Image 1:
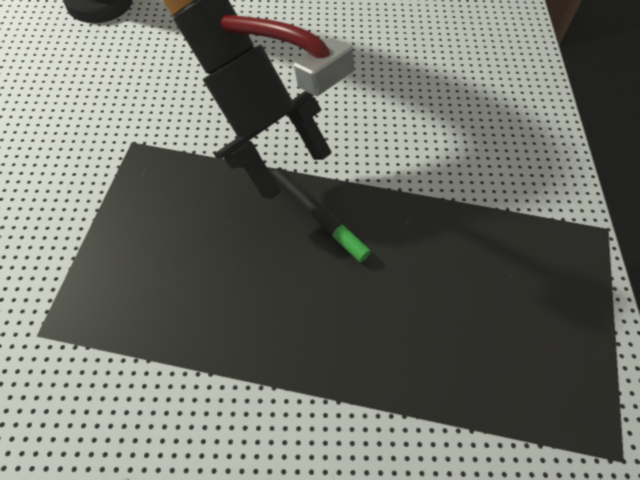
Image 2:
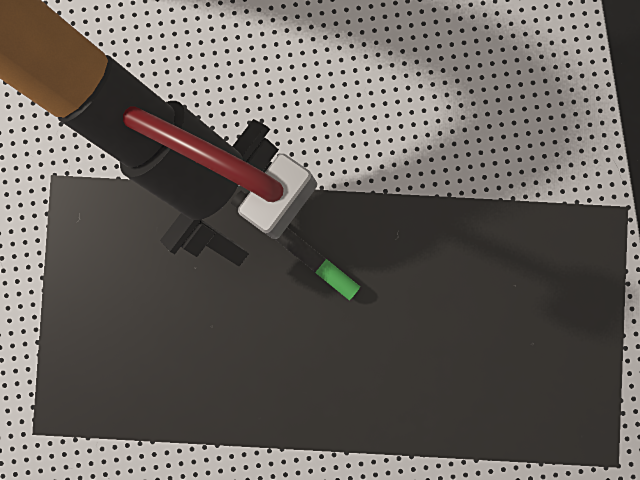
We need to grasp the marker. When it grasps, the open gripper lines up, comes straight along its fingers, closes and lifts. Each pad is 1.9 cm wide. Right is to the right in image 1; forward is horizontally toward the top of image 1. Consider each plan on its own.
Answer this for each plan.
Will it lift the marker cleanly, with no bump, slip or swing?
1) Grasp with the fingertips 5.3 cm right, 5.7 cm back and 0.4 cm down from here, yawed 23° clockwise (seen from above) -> No.
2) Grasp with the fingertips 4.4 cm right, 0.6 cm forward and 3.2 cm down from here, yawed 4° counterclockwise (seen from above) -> No.
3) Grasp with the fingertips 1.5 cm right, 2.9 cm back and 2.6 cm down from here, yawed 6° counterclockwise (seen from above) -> No.
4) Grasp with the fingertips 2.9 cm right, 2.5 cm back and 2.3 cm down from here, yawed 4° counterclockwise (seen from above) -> No.
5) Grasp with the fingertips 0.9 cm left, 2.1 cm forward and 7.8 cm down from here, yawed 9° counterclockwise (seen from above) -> No.
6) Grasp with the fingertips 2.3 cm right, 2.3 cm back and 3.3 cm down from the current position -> Yes.
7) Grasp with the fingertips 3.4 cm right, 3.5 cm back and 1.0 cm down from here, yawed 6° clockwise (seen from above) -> No.
